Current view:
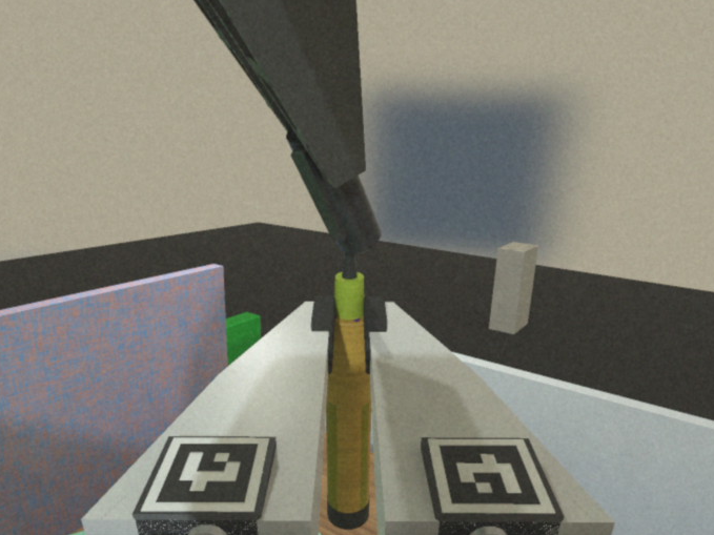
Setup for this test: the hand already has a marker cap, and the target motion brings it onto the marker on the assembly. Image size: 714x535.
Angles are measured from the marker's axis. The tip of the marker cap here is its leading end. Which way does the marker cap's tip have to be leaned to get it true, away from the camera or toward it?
Toward
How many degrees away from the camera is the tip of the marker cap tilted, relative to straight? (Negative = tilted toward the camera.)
20°
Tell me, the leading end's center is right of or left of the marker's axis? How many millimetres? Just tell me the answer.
2.8 mm right
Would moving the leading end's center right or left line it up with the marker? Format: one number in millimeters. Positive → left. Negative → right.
2.8
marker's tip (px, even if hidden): [349, 251]
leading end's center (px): [360, 239]
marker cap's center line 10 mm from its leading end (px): [347, 210]
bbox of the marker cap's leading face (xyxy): [339, 224, 381, 255]
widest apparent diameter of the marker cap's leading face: 45 px
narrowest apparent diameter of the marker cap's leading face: 27 px
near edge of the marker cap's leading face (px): [362, 253]
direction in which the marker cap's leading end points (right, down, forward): [0.34, 0.65, 0.68]
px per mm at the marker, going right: 3.7
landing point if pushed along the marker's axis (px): [360, 249]
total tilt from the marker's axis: 28 deg
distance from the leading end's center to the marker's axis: 3.1 mm
